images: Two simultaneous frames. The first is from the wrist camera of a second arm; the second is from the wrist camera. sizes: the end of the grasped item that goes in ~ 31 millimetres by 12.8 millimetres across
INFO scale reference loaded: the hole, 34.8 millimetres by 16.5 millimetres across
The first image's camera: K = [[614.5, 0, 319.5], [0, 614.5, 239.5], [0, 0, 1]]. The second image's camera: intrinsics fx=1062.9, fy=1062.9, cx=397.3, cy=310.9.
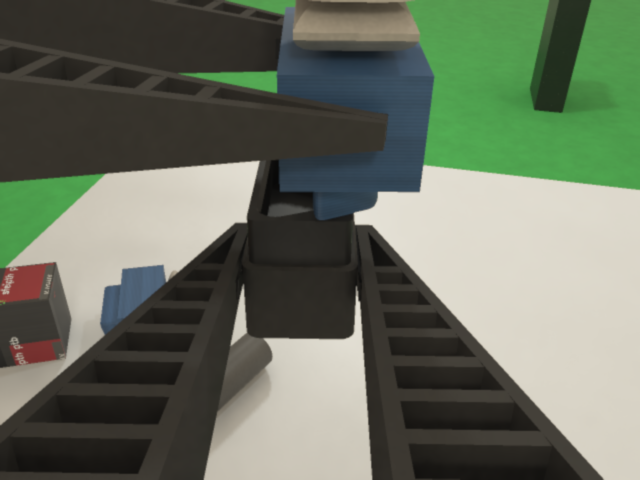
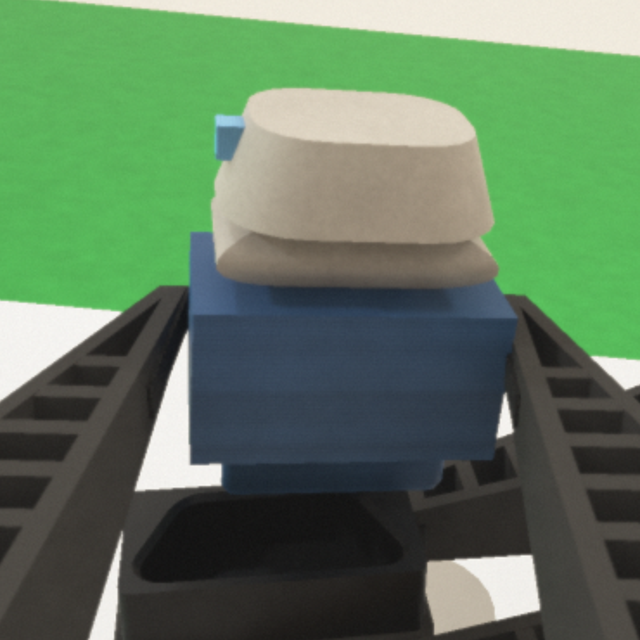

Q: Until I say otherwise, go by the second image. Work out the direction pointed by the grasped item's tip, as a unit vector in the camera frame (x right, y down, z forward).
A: [-0.11, 0.89, 0.44]
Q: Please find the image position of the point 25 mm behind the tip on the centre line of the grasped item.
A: (342, 312)
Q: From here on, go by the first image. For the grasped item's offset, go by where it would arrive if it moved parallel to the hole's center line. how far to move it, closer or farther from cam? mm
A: farther, 9 mm
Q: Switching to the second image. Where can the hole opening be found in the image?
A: (271, 528)
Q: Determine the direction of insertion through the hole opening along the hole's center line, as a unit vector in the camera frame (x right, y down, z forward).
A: [-0.04, 0.89, 0.46]
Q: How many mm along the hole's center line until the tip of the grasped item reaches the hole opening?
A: 3 mm
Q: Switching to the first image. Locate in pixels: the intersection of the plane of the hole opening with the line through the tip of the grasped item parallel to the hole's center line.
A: (343, 195)
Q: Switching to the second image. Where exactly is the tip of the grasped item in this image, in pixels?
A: (328, 466)
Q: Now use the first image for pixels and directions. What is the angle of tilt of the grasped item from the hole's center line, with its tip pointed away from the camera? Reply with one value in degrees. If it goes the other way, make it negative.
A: 4
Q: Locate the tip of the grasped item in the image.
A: (343, 182)
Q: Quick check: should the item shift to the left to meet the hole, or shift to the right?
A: It should shift to the left.
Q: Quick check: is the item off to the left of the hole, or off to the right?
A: It's off to the right.
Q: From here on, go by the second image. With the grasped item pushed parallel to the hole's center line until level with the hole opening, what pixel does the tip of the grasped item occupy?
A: (327, 485)
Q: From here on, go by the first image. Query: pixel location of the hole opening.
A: (302, 178)
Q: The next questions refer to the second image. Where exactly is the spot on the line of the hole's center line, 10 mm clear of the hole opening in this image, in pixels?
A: (270, 468)
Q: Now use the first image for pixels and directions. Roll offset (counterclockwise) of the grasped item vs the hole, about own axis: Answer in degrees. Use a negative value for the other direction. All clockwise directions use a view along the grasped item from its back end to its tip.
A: 1
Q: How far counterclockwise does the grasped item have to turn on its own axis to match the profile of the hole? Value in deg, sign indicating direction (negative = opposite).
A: -1
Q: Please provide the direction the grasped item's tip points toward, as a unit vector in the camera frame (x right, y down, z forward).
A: [-0.01, 0.82, 0.58]
